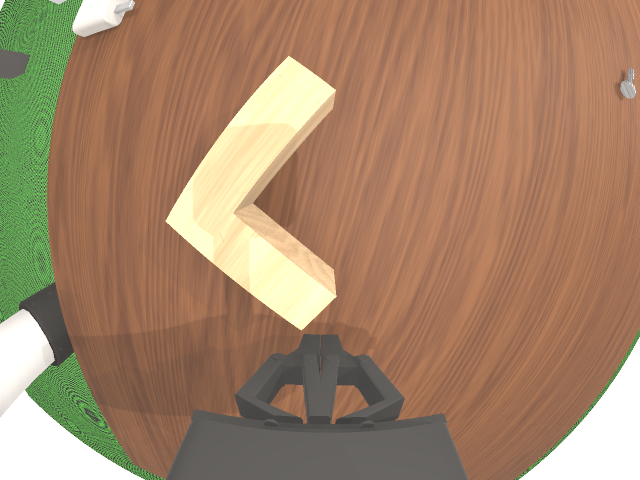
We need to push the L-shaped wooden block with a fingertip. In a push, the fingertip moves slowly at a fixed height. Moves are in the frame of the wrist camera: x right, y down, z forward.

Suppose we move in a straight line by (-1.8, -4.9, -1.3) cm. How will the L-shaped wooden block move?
It slides along with almost no turn.

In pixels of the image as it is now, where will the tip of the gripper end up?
(283, 260)

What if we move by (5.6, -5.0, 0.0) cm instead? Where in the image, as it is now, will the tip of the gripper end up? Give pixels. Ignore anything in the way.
(419, 255)

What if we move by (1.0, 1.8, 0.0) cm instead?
(337, 370)
